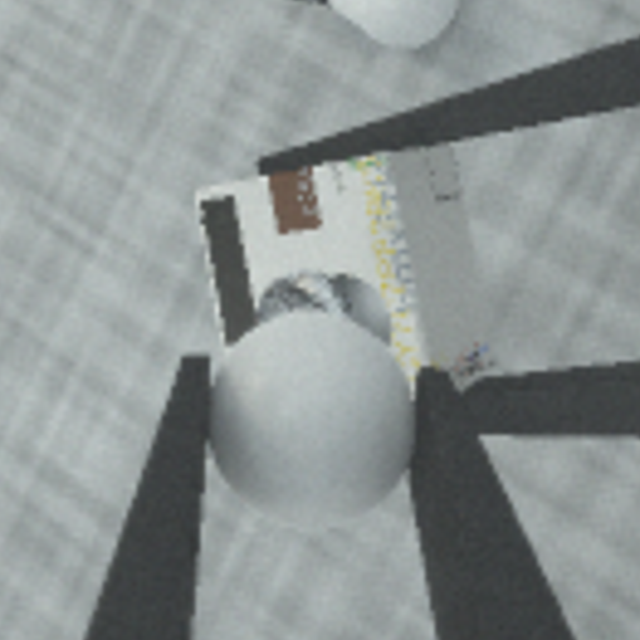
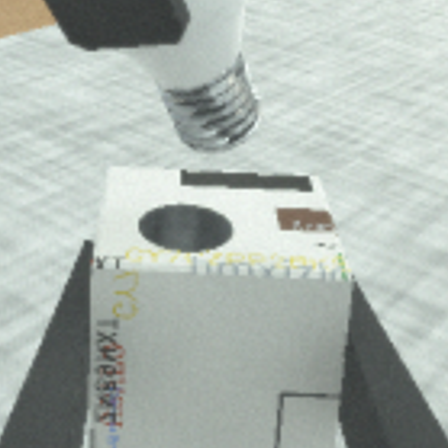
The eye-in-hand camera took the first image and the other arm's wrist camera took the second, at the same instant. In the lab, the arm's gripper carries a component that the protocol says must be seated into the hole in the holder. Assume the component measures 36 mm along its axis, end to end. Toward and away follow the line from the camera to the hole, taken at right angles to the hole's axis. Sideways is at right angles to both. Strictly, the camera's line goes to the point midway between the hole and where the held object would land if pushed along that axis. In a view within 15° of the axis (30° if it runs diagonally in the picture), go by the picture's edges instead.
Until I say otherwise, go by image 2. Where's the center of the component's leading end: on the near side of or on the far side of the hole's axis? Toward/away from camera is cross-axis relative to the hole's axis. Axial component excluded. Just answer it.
Near side
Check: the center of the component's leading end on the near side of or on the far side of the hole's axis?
Near side
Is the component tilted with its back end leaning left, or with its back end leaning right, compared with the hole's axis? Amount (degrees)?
Left, 19°
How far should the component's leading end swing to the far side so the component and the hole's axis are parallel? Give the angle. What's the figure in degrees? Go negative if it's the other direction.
-20
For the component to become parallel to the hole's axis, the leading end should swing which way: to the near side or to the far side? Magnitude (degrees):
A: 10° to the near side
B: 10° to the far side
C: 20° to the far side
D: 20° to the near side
D
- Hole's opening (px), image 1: [344, 325]
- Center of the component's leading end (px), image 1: [304, 312]
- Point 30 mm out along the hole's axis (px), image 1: [255, 366]
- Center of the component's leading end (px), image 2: [221, 123]
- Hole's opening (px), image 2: [185, 227]
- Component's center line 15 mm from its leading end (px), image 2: [186, 38]
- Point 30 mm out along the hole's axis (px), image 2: [195, 23]
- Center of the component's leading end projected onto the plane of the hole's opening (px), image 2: [214, 234]
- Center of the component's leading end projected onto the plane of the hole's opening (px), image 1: [349, 293]
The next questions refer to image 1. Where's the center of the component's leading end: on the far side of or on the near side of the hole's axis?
Near side
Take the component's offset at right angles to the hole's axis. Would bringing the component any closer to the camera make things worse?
Yes
